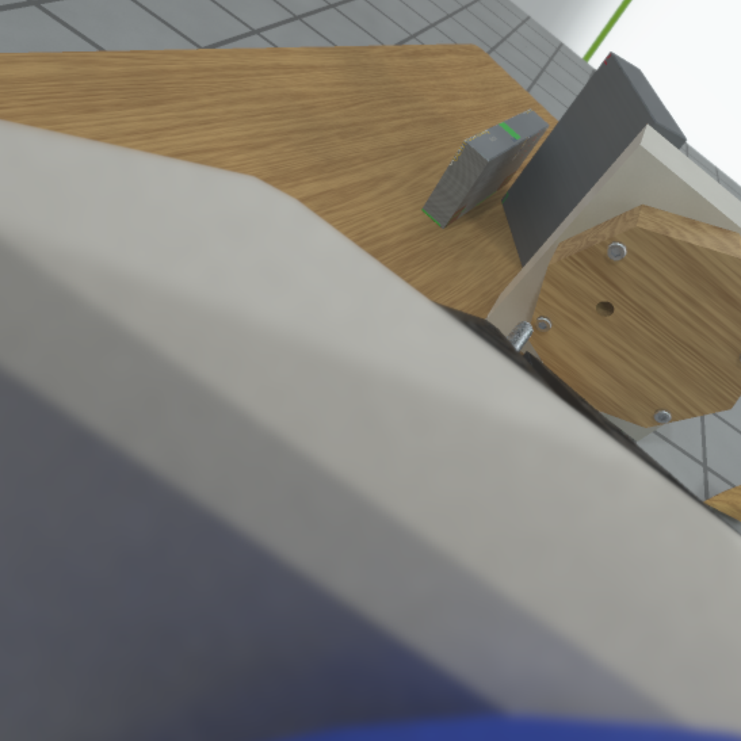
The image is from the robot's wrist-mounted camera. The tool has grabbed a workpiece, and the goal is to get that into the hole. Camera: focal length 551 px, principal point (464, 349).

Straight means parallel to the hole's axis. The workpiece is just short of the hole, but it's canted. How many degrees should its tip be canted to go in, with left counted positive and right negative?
+5°

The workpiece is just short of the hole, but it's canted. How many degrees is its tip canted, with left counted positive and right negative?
-5°

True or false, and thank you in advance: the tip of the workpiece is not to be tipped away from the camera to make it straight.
True

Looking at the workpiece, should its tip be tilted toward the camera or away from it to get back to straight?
toward

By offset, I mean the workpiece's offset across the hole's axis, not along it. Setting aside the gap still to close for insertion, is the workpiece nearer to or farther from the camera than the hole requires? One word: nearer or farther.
nearer

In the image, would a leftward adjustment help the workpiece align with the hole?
No

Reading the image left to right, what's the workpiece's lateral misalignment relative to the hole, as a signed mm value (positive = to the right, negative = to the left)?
-24 mm

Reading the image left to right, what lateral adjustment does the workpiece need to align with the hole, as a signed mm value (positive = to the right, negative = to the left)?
+24 mm
